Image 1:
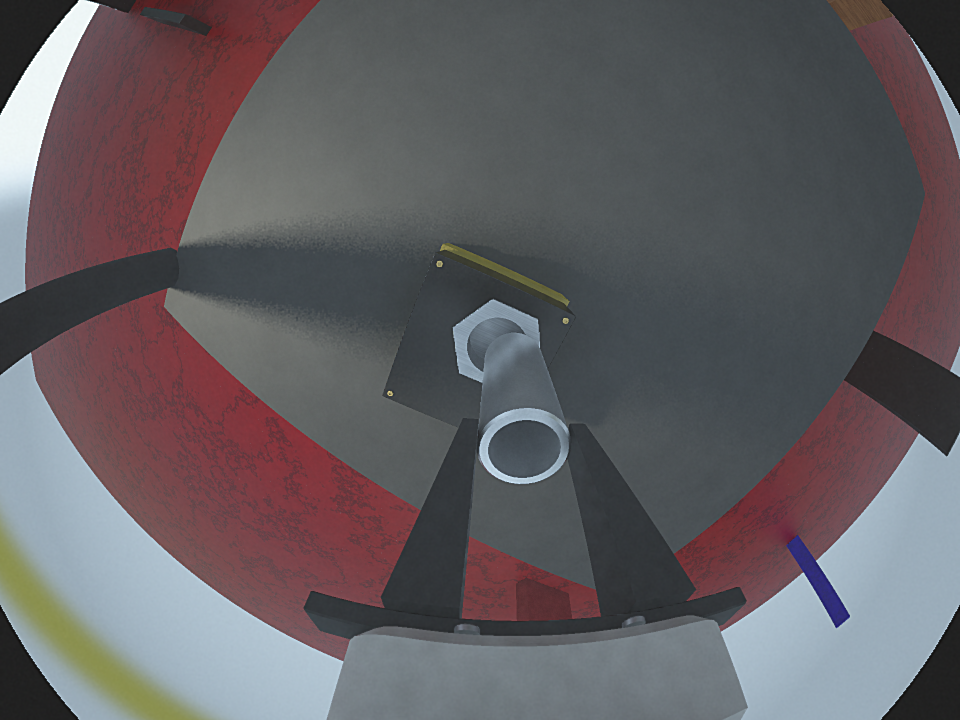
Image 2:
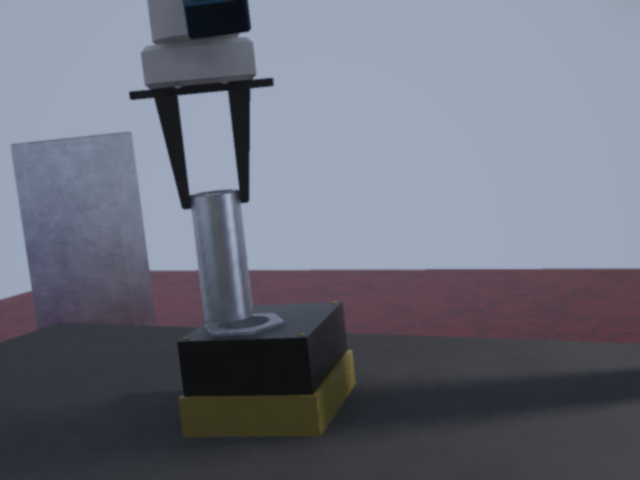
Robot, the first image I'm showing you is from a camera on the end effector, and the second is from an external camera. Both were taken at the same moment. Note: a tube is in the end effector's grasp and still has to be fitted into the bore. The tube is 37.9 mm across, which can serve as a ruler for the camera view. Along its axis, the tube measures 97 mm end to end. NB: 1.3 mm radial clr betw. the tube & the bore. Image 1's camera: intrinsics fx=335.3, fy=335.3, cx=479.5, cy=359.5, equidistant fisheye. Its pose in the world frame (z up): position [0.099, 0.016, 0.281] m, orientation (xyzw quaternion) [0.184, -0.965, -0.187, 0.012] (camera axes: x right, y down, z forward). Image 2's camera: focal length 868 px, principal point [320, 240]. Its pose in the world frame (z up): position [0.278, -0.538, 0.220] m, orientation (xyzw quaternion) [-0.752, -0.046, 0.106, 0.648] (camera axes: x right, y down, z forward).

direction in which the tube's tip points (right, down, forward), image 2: [0.10, 0.99, 0.14]
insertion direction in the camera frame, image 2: [0.10, 0.99, 0.14]
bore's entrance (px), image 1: [497, 347]
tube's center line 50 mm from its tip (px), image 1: [518, 396]
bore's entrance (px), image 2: [244, 322]
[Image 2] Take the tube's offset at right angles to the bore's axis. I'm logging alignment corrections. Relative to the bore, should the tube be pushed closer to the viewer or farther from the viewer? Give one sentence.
It should be pushed closer to the viewer.
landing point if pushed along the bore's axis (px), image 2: [229, 322]
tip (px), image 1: [513, 360]
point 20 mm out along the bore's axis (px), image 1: [497, 358]
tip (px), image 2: [229, 316]
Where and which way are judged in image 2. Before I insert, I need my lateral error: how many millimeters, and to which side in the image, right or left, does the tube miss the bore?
10.8 mm, left
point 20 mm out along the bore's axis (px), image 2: [241, 296]
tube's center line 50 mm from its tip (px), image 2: [221, 252]
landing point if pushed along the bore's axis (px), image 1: [513, 357]
